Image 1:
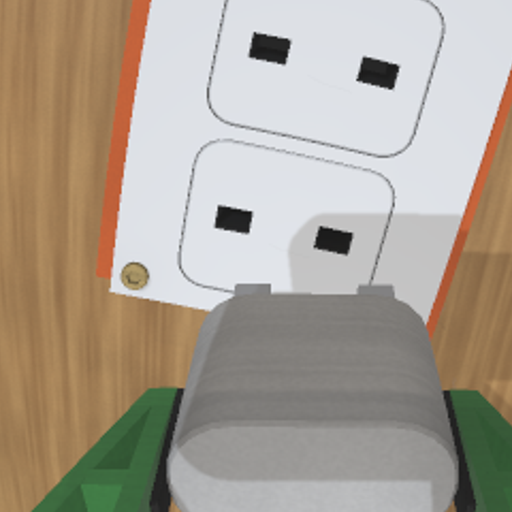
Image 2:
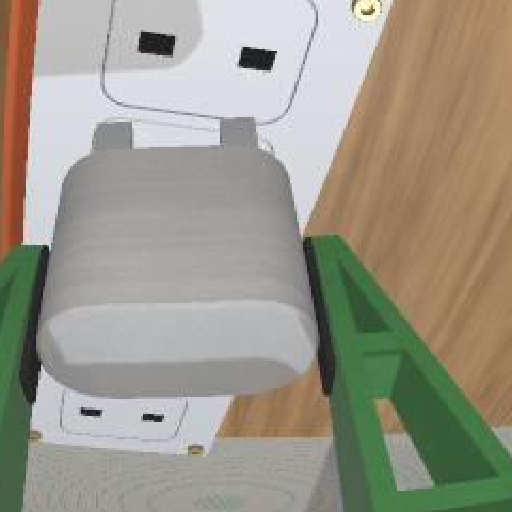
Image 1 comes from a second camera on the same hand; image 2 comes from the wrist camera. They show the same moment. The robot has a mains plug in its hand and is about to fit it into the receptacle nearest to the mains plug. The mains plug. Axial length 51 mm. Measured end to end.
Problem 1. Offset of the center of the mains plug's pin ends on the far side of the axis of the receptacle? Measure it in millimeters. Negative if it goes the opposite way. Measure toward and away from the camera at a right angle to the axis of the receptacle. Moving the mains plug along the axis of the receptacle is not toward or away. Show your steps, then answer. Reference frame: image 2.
Image 2: leading end at (176, 127), receptacle at (207, 51)
Image 1: leading end at (314, 292), receptacle at (283, 230)
Let g be the gap along the axis, d the offset away from image 2's camera, and s the offset to the right in image 2
s ≈ -6.9 mm
In image 2 it looks 13.2 mm out along the axis: 0.53 g + 0.85 d + 0.03 s = 13.2
In image 1 it looks 10.5 mm out along the axis: 0.35 g - 0.92 d + 0.14 s = 10.5
Solving: g = 28.1 mm, d = -1.8 mm
Answer: -1.8
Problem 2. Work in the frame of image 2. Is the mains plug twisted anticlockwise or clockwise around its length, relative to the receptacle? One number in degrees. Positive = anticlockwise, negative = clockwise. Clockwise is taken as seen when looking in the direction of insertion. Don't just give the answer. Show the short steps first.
Across its leading end, its midline runs from (98, 130) to (253, 124)
Matched to the receptacle, that would run from (98, 116) to (251, 138)
So it's rolled about 12° anticlockwise
Answer: 12
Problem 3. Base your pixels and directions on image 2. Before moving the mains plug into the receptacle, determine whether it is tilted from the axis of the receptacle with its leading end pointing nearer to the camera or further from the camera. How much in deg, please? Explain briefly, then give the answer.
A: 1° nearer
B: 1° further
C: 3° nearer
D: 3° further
If it were straight, the mains plug would be seen about 38° from end-on
It's seen about 35° from end-on
Its back end leans 38 - 35 = 3° nearer to the camera, so its leading end points further from the camera
Answer: D
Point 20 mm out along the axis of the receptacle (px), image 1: (278, 266)
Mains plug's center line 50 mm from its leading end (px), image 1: (312, 479)
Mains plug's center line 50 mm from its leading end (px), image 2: (177, 348)
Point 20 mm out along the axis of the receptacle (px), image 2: (211, 106)
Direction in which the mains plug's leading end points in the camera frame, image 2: [-0.03, -0.58, 0.82]
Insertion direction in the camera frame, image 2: [-0.04, -0.61, 0.79]
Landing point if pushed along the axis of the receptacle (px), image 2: (174, 46)
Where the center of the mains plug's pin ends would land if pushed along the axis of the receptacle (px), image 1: (315, 236)
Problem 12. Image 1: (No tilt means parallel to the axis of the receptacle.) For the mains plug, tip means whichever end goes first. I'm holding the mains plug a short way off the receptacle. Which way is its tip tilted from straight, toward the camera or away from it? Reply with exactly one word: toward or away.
toward
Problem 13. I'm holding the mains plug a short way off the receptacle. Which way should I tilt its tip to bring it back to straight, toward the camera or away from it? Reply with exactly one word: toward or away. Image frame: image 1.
away
